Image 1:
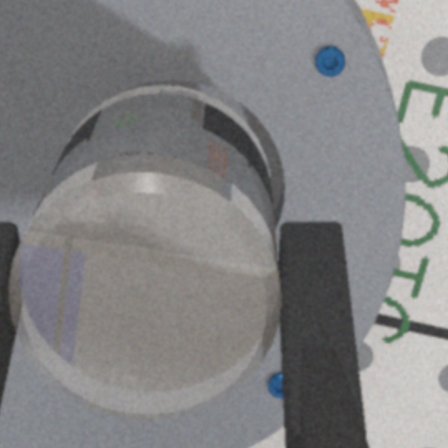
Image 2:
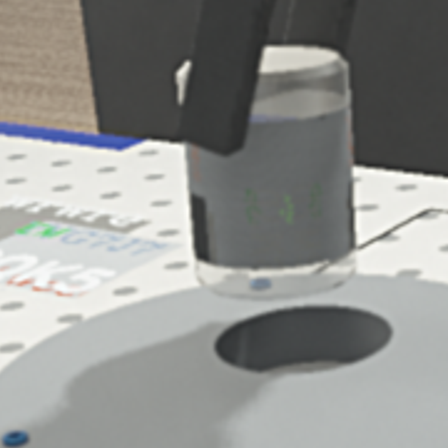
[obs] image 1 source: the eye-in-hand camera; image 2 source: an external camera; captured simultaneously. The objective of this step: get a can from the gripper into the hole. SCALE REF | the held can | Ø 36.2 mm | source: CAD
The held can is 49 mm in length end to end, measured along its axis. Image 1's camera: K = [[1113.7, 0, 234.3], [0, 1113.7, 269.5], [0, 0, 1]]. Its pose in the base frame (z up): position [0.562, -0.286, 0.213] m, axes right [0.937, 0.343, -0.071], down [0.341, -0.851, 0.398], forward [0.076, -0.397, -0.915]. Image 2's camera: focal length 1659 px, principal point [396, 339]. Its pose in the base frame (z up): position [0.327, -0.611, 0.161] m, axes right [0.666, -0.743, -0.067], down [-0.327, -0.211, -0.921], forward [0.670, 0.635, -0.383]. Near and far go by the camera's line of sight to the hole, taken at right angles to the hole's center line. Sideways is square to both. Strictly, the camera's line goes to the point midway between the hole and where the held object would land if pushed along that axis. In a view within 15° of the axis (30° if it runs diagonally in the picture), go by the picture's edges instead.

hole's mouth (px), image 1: [176, 187]
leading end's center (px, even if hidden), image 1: [165, 186]
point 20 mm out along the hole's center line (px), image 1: [161, 226]
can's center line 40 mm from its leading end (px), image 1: [148, 281]
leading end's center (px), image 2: [277, 278]
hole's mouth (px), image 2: [303, 337]
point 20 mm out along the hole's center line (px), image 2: [295, 254]
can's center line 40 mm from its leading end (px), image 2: [265, 100]
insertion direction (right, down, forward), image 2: [0.07, 0.92, 0.38]
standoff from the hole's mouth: 13.8 mm
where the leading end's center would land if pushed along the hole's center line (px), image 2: [283, 336]
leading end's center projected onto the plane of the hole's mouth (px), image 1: [175, 161]
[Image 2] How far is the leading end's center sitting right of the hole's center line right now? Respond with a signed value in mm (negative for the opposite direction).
-4.5
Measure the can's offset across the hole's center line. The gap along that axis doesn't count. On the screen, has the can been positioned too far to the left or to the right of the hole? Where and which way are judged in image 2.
It has been positioned too far to the left.
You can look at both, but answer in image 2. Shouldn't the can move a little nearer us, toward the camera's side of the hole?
Yes
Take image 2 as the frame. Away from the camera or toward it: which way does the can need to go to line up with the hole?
toward
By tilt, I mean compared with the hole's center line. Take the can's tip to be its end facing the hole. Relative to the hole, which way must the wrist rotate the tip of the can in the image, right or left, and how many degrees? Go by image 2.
Right, 2 degrees
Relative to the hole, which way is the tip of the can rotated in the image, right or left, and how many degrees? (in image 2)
Left, 2 degrees
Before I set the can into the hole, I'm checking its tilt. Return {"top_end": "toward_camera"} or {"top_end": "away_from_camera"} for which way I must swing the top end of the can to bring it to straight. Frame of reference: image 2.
{"top_end": "toward_camera"}
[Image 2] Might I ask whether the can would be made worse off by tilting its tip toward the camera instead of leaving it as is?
Yes
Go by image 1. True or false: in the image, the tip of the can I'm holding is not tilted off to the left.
False
